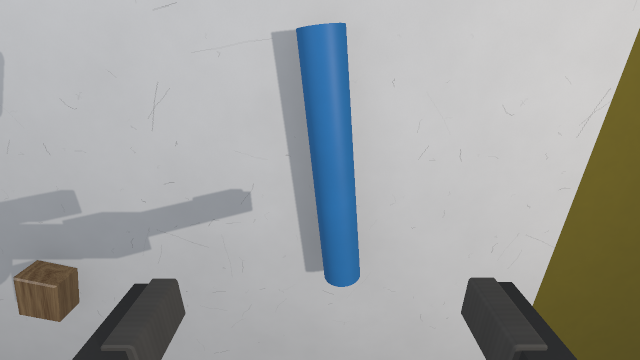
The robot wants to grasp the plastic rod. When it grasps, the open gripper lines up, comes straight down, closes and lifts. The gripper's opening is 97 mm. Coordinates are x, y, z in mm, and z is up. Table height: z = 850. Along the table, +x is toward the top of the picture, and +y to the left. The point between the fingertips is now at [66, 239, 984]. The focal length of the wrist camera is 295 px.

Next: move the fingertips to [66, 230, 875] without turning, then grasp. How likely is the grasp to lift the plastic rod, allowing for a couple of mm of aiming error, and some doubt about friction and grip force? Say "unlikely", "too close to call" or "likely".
unlikely

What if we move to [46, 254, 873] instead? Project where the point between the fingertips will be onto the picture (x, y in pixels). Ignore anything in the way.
[300, 201]

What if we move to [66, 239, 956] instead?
[322, 247]

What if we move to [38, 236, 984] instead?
[329, 353]

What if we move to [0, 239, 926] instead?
[321, 309]

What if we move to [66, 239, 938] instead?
[322, 225]

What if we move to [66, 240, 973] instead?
[320, 274]

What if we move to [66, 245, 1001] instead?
[303, 340]

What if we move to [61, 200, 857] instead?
[374, 174]
